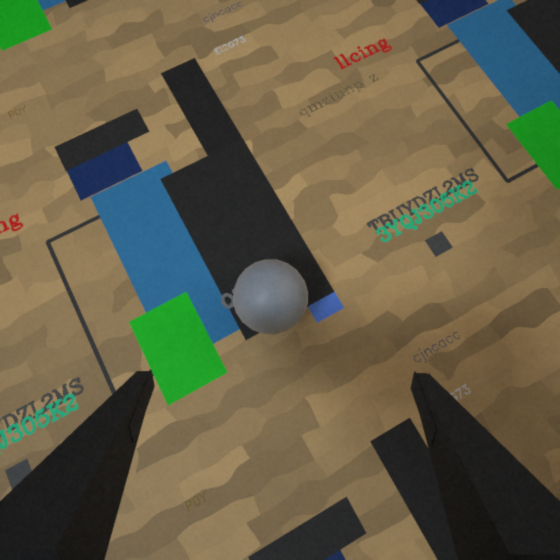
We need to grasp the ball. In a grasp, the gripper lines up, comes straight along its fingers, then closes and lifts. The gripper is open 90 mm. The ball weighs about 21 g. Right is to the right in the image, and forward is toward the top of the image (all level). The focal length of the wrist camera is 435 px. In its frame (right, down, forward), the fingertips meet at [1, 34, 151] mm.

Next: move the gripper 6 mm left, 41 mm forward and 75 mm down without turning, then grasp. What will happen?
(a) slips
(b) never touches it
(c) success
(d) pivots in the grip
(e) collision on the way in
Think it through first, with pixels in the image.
Open fingertips: [187, 304] and [354, 306]
Their height above the table: 22 mm
Way in: clear.
The fingers overlap it by 15 mm from their tips.
Width at the pads: 38 mm
Once gripped, the pads press on it about 20° from head-on.
Weight: about 21 g
Center of mass: [270, 296]
The pads can hold that.
Answer: c
